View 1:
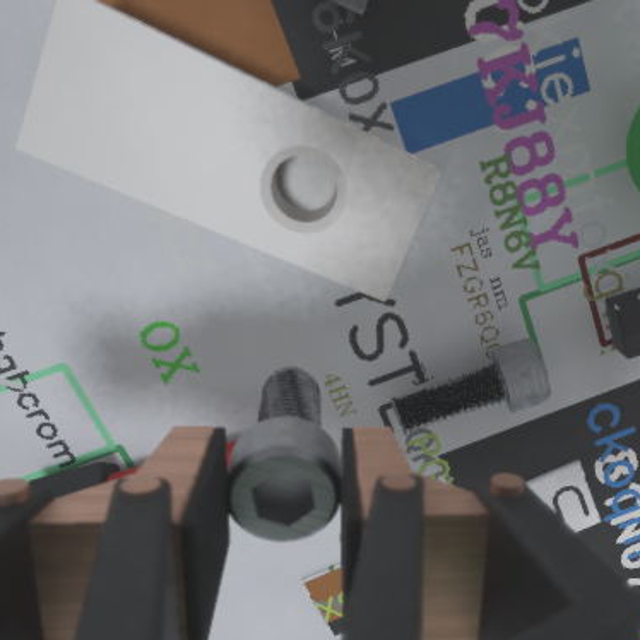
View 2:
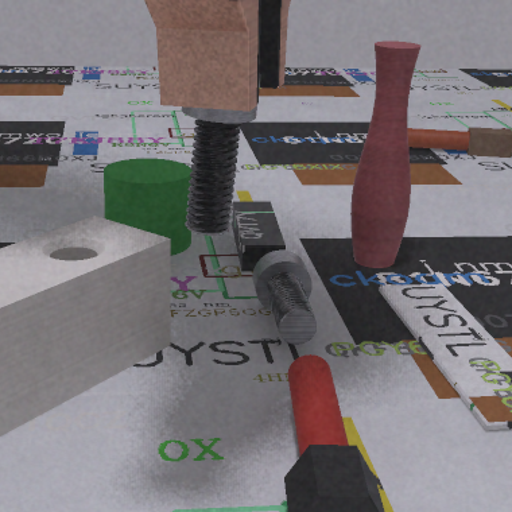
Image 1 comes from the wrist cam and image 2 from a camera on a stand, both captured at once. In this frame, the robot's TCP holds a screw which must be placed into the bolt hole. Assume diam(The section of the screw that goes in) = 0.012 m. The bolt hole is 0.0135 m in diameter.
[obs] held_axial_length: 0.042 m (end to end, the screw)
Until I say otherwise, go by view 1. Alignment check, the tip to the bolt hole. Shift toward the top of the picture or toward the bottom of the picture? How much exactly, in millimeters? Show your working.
Tip at (291,391), bolt hole at (304,190)
Gap along the axis ≈ 12.1 mm
Pushed straight in, it lands at (293,372)
Its miss has a component of 181.8 px toward the bottom of the picture
Scale that way ≈ 4.61 px/mm
Offset = 181.8 / 4.61 = 39.4 mm
Final answer: 39.4 mm up
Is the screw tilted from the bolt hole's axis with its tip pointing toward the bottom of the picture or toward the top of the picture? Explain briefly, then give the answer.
Tip at (291,391)
30 mm back along its center line: (286,463)
If it were straight, that would be at (285,452)
The difference has a component of 11.2 px toward the bottom of the picture
At about 5.19 px/mm, that's 11.2 / 5.19 = 2.2 mm
Its back end leans asin(2.2 / 30) = 4° that way, so its tip points toward the top of the picture
Final answer: up
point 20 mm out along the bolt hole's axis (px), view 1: (301,202)
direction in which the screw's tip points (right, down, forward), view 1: [-0.20, -0.44, 0.88]
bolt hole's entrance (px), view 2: (73,248)
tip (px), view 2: (207,228)
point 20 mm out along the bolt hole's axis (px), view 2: (70,180)
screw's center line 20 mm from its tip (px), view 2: (214,153)
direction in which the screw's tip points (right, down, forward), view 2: [-0.10, 0.89, 0.45]
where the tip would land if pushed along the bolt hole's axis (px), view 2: (206,270)
